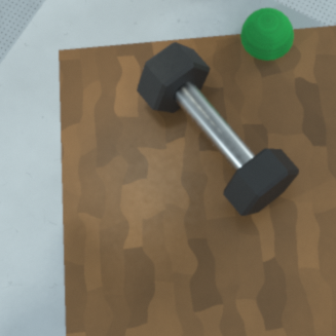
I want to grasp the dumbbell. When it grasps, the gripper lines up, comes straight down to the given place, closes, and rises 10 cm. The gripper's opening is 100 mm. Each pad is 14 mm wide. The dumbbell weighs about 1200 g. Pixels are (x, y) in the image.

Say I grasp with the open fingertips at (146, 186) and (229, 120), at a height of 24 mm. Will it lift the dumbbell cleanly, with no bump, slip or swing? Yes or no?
Yes
